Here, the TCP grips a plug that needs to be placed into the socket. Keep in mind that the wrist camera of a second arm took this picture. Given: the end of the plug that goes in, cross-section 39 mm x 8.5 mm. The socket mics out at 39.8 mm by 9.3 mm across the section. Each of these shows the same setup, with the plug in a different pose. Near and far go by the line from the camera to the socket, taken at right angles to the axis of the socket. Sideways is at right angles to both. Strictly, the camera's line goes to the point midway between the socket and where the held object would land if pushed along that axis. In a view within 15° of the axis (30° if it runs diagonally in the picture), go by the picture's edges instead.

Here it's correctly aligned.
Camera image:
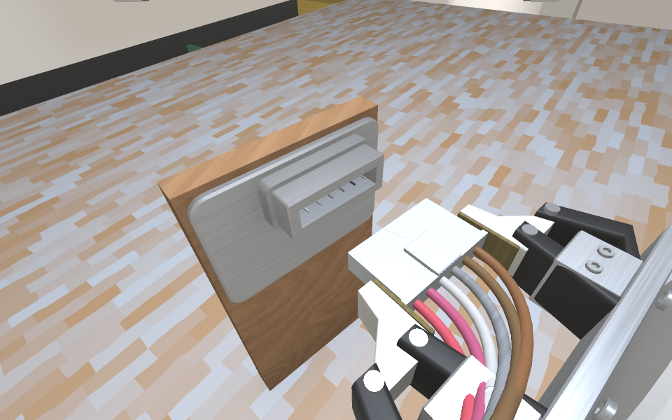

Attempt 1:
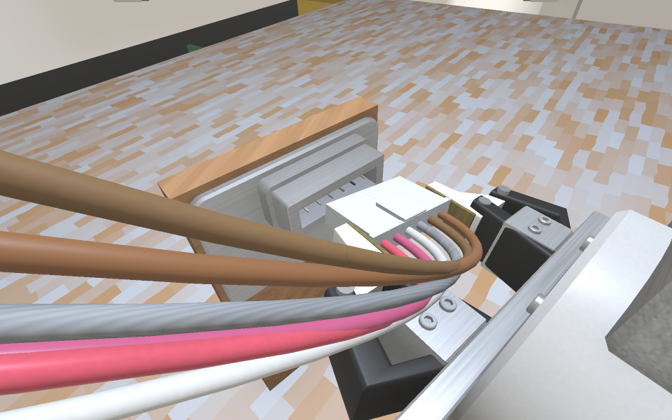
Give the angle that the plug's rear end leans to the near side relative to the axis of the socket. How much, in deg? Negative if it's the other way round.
5
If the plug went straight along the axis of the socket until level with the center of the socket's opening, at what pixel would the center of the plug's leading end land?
(352, 189)

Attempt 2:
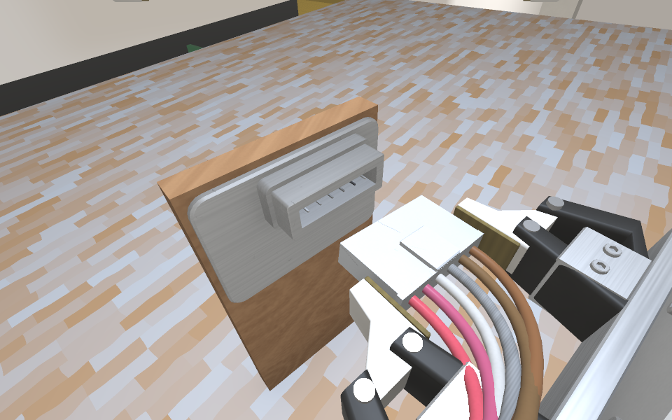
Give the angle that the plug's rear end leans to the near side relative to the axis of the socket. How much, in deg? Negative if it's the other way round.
-2
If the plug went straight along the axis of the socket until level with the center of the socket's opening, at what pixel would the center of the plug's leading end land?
(331, 188)

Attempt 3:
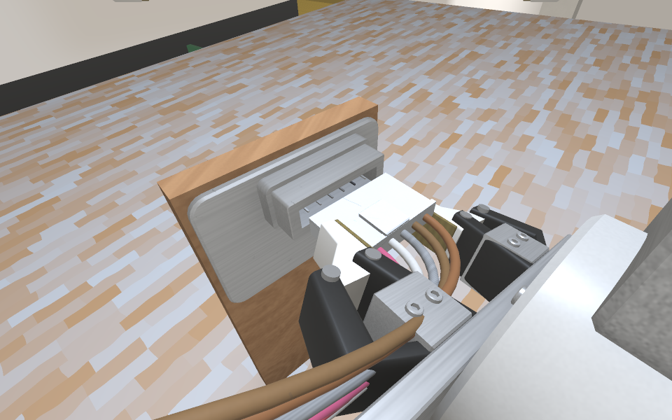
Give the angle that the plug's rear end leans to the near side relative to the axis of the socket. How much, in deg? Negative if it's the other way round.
0
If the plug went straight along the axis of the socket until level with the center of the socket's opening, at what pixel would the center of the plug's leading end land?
(341, 195)

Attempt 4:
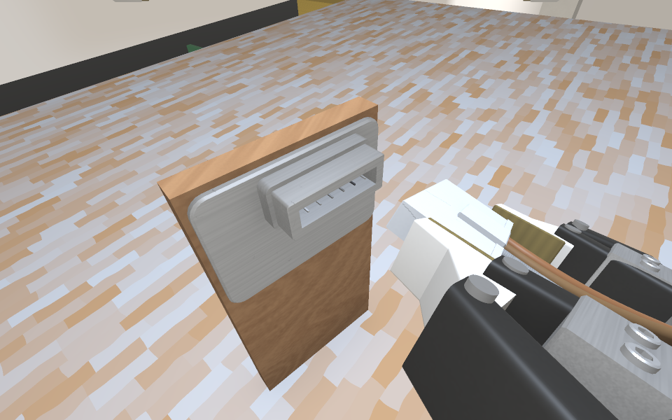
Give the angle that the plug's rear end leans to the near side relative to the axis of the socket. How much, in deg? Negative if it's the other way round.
-16
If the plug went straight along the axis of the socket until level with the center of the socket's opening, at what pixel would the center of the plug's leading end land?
(340, 150)

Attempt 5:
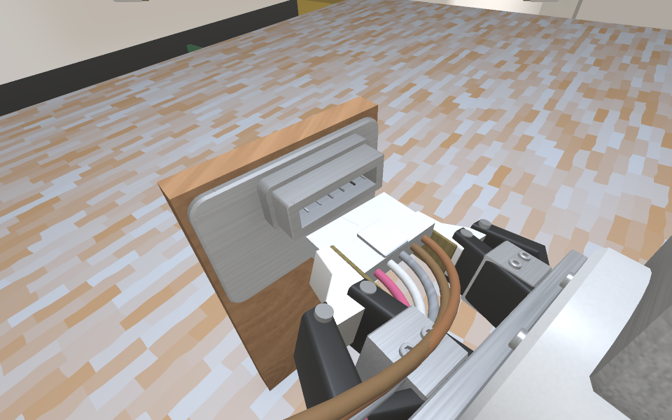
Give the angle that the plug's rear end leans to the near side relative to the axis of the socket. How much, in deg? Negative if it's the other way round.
0
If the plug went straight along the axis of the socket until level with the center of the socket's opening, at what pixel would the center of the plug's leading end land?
(332, 208)

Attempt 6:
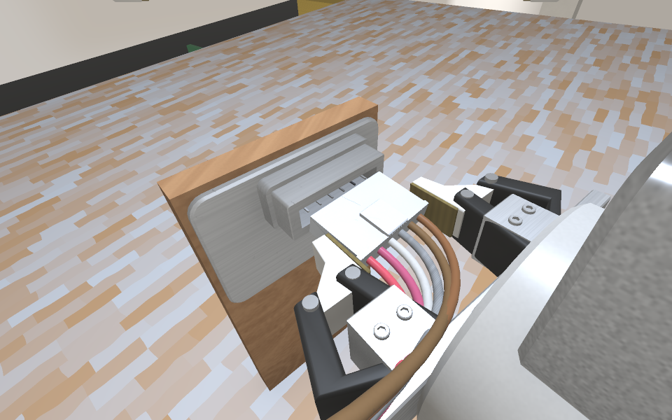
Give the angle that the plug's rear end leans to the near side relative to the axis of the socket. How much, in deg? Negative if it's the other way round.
-10
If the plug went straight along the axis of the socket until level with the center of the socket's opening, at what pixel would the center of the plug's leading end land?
(341, 196)

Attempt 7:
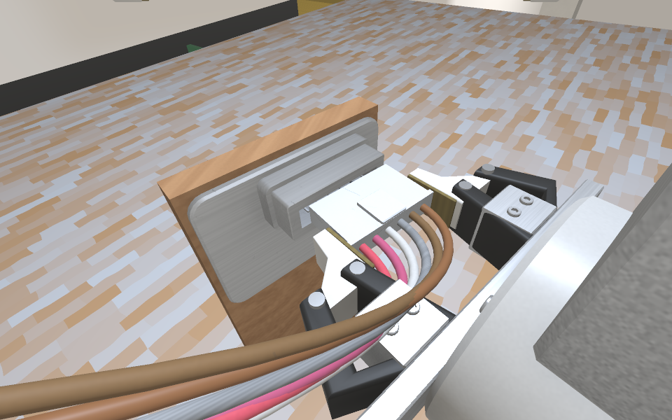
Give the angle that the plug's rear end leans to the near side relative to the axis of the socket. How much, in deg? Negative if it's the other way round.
1
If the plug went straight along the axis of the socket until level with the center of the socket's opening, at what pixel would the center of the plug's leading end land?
(347, 190)
